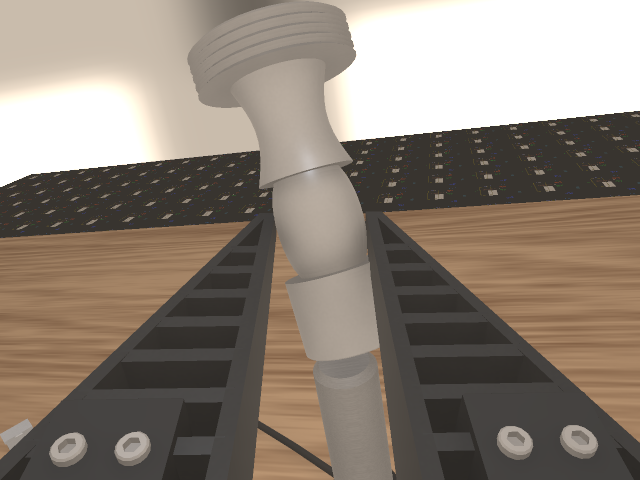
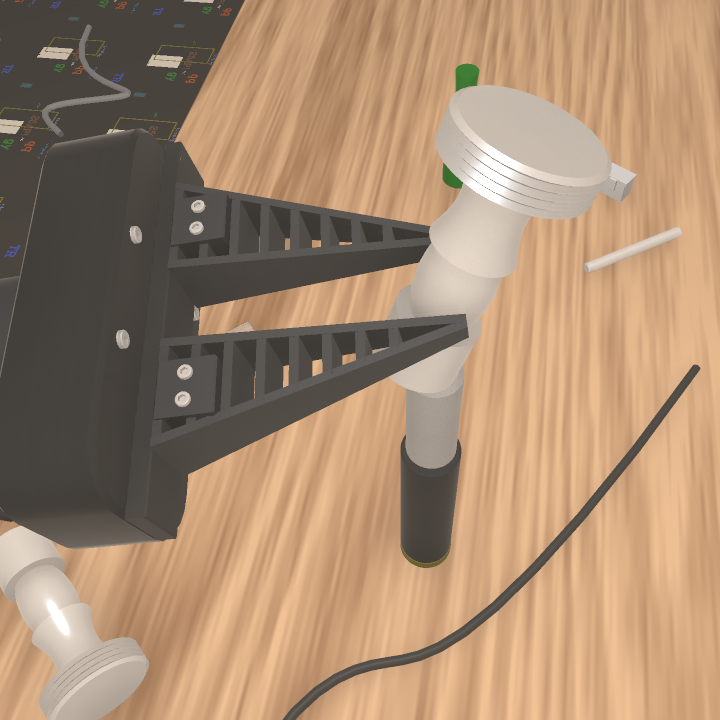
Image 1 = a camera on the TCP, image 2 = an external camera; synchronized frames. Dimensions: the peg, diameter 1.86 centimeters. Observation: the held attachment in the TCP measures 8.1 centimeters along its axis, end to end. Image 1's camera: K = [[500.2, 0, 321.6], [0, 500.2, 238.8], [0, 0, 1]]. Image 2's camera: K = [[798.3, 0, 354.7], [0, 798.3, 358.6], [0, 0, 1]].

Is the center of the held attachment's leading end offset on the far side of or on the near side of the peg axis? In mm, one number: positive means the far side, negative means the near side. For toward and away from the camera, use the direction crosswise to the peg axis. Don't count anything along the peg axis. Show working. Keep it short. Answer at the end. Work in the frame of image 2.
Image 2: leading end at [414, 360], peg at [435, 370]
Image 1: leading end at [354, 341], peg at [344, 361]
Let g be the gap along the axis, d the offset away from image 2's camera, and s the offset to the right in image 2
s ≈ -6.4 mm
In image 2 it looks 2.5 mm out along the axis: 0.58 g + 0.81 d + 0.02 s = 2.5
In image 1 it looks 4.5 mm out along the axis: 0.8 g + 0.1 d + 0.6 s = 4.5
Solving: g = 11.0 mm, d = -4.6 mm
=> -4.6

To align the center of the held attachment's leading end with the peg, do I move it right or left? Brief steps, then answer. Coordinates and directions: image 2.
Leading end at [414, 360], peg at [435, 370]
Gap along the axis ≈ 11.1 mm
Pushed straight on, it lands at [414, 381]
Its miss has a component of 20.4 px left
Scale that way ≈ 3.17 px/mm
Offset = 20.4 / 3.17 = 6.4 mm
=> Right

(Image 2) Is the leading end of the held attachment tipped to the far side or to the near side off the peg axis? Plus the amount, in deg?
11° to the near side

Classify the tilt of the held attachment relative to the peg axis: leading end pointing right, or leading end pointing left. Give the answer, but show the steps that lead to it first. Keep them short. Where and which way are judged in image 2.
Leading end at [414, 360]
50 mm back along its center line: [480, 232]
If it were straight, that would be at [417, 245]
The difference has a component of 63.3 px right
At about 3.9 px/mm, that's 63.3 / 3.9 = 16.2 mm
Its rear end leans asin(16.2 / 50) = 19° that way, so its leading end points left
=> Left
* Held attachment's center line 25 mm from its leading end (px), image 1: [328, 250]
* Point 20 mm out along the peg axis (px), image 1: [334, 301]
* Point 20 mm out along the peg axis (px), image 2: [437, 331]
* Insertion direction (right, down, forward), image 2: [0.05, 0.59, 0.81]
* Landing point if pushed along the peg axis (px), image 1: [359, 375]
